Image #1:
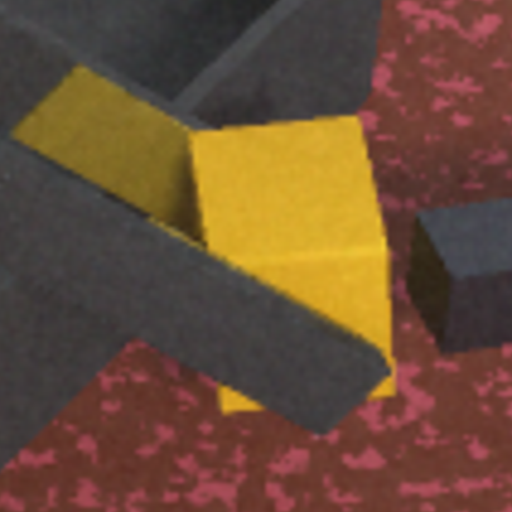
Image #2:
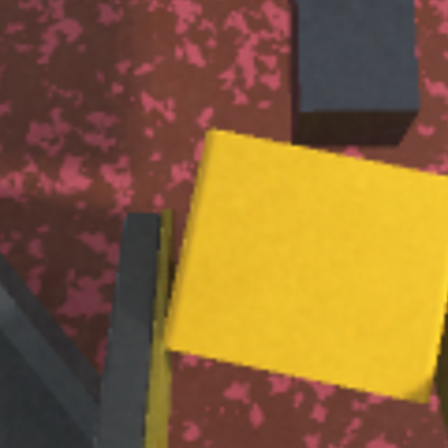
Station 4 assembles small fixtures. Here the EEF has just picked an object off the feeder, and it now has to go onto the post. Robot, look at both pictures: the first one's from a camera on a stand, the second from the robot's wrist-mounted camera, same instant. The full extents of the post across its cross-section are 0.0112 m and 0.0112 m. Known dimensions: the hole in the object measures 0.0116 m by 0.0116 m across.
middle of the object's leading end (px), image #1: [376, 254]
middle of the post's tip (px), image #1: [428, 283]
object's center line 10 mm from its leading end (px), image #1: [284, 264]
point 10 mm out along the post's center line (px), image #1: [341, 296]
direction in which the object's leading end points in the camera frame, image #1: [0.99, -0.11, -0.10]
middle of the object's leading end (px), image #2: [324, 172]
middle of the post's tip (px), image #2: [351, 129]
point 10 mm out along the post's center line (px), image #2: [355, 228]
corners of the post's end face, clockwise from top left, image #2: [300, 111], [420, 110], [397, 146], [291, 146]
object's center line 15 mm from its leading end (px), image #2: [293, 327]
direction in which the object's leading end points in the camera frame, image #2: [0.21, -0.97, 0.11]
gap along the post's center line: 5.1 mm
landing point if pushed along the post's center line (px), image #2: [323, 122]
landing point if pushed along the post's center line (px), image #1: [420, 248]
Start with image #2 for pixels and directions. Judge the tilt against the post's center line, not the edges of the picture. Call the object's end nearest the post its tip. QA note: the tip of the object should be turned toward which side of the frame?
Left
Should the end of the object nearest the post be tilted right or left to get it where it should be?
left
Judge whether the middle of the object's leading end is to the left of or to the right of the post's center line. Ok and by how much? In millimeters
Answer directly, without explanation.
left, 2.8 mm
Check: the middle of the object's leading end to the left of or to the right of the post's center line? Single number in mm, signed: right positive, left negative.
-2.8
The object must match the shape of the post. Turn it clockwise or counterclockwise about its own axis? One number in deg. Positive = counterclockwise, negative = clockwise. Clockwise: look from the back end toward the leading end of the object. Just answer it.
0
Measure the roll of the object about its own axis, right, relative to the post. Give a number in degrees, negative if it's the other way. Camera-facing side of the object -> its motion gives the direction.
0
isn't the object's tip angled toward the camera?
yes
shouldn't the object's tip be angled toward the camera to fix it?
no
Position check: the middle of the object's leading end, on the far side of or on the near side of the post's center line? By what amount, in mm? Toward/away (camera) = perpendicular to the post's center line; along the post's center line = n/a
near side, 2.8 mm
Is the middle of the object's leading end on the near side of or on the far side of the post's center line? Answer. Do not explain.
near side
